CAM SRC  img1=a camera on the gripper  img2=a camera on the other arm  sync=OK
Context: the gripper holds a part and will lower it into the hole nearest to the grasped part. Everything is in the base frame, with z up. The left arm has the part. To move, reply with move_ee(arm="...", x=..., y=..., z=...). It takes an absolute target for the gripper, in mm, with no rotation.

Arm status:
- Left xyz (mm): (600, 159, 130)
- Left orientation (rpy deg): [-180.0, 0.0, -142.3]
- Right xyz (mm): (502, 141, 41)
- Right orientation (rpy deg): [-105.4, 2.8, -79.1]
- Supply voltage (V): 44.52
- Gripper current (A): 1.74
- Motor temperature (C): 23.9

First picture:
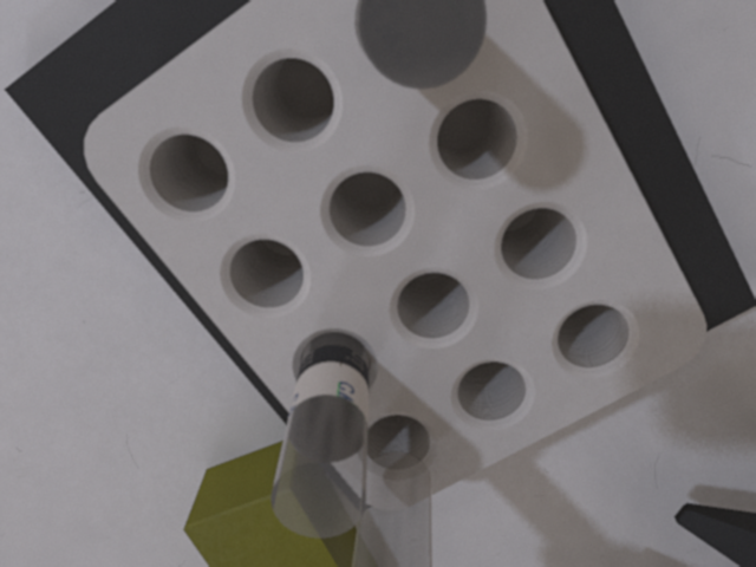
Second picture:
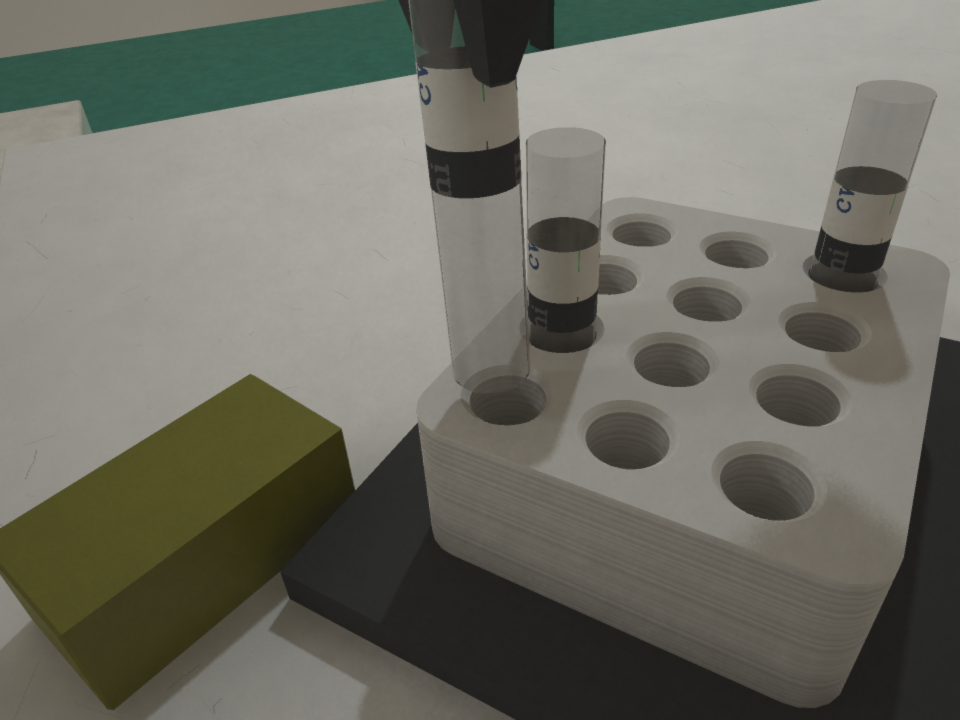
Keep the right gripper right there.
move_ee(arm="right", x=502, y=141, z=41)
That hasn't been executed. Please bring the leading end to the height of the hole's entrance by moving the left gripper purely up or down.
move_ee(arm="left", x=600, y=159, z=122)
